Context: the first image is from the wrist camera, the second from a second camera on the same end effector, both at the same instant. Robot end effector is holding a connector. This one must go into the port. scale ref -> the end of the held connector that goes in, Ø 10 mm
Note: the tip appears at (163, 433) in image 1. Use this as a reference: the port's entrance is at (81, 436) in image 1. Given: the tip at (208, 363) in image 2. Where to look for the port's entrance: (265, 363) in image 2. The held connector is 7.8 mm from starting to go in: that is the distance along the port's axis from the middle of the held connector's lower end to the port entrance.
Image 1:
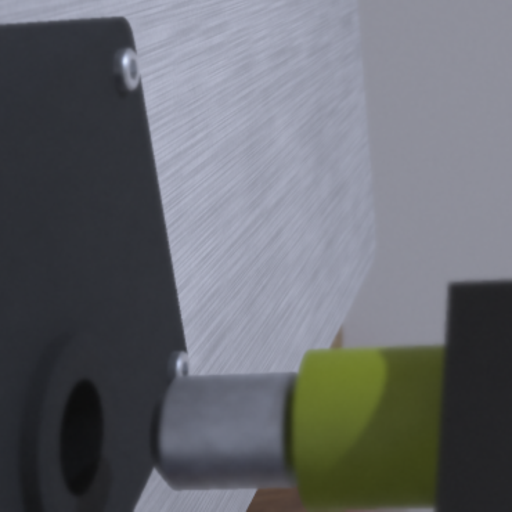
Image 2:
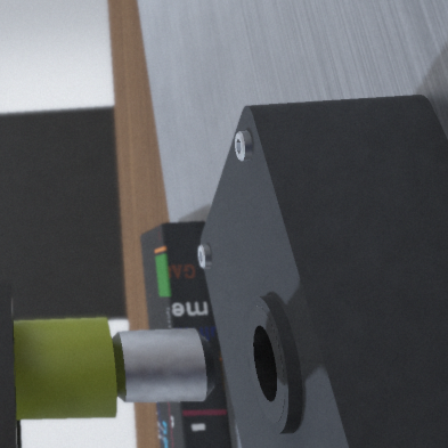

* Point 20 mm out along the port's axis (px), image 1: (291, 430)
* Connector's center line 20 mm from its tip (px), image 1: (375, 426)
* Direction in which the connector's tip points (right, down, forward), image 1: [-0.99, 0.06, 0.11]
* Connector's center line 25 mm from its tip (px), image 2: (35, 369)
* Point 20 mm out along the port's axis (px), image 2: (123, 367)
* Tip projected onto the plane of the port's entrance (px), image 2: (264, 362)
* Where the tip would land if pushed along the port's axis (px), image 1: (82, 435)
